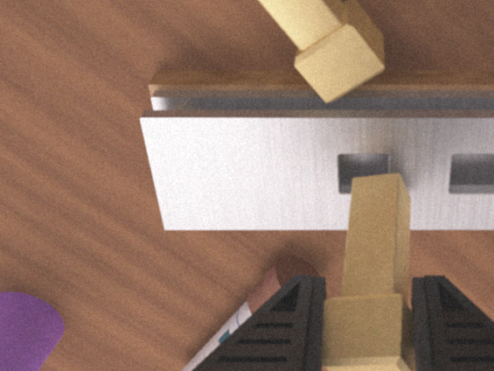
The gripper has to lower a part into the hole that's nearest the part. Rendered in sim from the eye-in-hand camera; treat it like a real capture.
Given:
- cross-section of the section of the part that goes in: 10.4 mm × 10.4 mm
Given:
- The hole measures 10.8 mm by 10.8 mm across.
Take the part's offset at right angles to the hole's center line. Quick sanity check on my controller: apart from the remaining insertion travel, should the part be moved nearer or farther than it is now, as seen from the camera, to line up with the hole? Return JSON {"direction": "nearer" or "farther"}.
{"direction": "nearer"}

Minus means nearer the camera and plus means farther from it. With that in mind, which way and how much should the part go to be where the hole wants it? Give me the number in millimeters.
-1.9 mm

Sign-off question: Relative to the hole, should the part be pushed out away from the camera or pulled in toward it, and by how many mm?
In toward the camera, 1.9 mm

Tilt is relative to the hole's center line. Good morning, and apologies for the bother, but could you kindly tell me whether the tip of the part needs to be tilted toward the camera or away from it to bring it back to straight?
Away

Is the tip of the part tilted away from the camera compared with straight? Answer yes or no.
no

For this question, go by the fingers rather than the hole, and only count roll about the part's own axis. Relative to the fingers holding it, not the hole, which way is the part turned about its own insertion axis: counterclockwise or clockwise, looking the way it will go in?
Counterclockwise

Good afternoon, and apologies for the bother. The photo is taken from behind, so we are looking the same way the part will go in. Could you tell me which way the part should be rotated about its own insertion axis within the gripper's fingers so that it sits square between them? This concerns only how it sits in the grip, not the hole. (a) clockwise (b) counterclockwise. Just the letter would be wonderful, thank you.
a

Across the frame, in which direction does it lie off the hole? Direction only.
right

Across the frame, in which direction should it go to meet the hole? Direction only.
left

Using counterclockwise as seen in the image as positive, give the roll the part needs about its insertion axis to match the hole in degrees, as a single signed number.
-16

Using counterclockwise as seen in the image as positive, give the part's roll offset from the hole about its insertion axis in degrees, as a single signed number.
16

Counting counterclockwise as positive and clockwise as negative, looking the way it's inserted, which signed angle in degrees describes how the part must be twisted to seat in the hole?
-16°

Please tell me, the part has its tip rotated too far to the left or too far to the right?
Too far to the right.

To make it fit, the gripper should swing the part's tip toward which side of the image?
Left

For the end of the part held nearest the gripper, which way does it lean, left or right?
left
